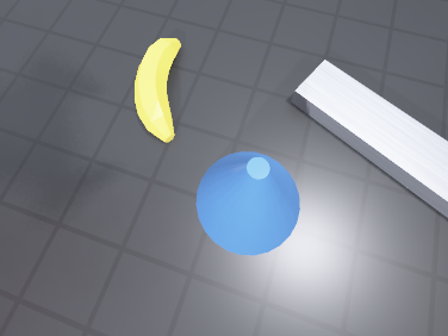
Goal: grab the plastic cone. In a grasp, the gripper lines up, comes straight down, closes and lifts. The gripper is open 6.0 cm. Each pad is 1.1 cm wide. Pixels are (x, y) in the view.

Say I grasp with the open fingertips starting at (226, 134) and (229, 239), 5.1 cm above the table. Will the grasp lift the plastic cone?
No.
